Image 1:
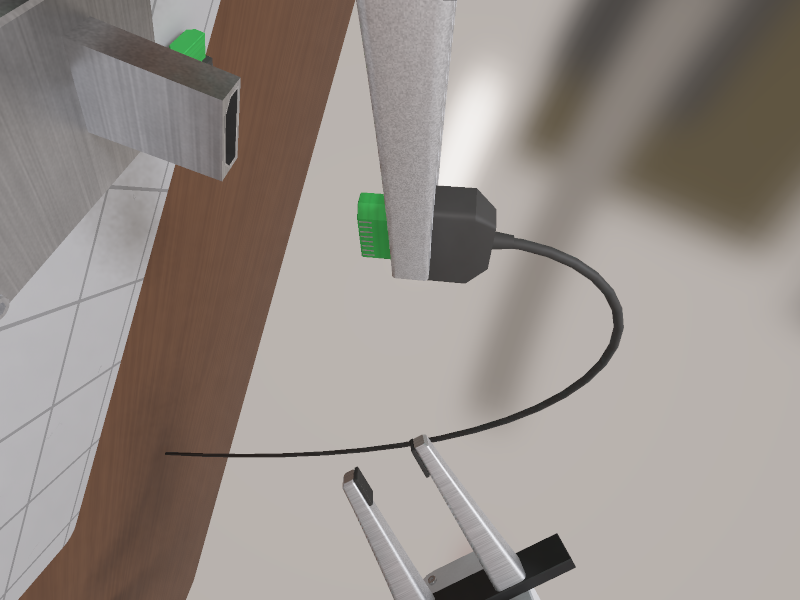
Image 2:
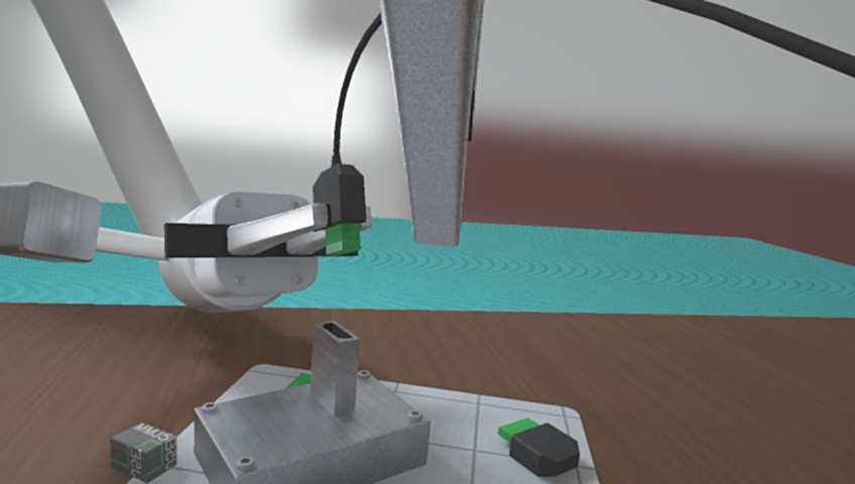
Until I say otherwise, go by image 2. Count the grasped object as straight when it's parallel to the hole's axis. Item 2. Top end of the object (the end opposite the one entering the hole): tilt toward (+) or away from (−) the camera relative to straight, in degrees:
-19°
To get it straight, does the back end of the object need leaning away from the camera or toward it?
Toward the camera
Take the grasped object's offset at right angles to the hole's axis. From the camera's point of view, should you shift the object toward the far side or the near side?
The far side
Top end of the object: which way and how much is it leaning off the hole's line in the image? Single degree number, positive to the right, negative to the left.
-7°
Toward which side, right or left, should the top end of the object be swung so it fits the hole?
right
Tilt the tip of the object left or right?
Left
